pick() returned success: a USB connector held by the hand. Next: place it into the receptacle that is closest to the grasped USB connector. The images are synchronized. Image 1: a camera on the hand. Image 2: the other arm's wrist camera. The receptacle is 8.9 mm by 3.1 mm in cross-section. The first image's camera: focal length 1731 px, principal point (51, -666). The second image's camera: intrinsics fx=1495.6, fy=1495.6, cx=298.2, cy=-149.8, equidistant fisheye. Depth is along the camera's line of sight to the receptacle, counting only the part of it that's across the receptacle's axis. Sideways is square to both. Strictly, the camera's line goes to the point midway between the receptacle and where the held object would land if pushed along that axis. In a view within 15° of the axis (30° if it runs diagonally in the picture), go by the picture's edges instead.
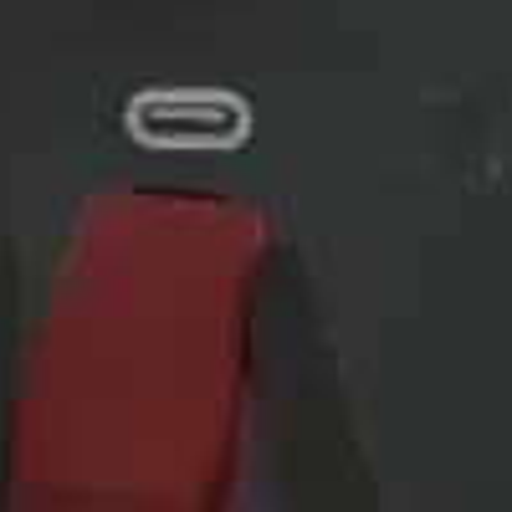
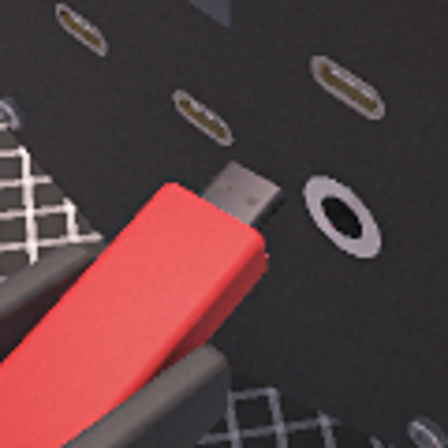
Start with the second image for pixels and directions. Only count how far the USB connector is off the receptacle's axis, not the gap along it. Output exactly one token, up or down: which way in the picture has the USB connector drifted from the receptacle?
down
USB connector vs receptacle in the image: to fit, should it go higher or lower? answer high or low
high
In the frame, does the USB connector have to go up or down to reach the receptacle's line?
It has to go up in the frame.
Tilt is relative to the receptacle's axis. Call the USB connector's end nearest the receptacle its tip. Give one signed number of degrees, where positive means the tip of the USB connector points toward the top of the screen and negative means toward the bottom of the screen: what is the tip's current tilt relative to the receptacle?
9
